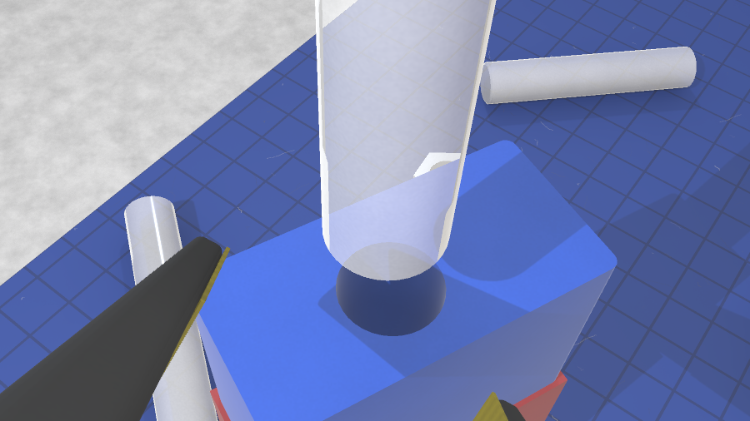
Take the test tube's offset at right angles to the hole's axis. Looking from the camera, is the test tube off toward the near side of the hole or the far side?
Near side
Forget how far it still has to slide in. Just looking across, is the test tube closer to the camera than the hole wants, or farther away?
closer
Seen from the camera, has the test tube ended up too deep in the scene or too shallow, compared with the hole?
Too shallow
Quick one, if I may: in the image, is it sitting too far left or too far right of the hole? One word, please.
left
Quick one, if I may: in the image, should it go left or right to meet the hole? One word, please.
right
